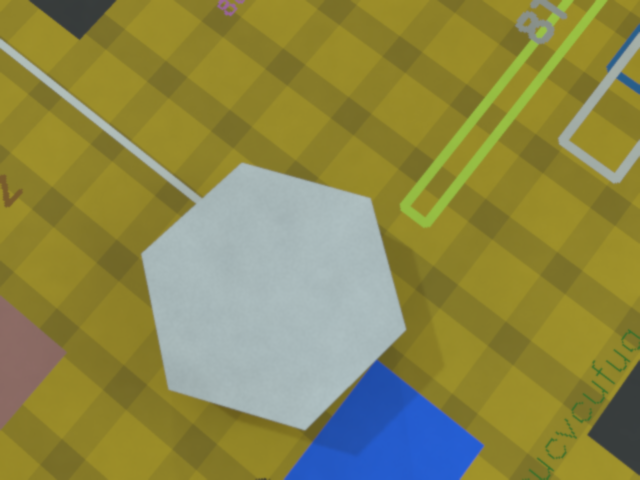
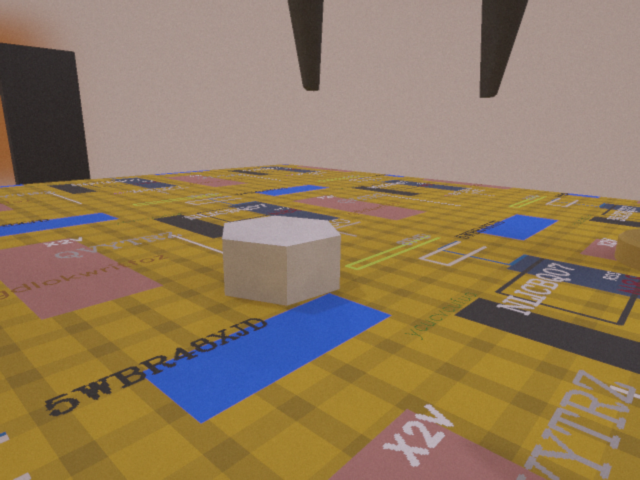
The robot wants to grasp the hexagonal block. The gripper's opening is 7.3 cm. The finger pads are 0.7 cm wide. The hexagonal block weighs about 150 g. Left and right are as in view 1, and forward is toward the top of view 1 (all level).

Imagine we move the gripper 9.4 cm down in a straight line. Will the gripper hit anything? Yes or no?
No
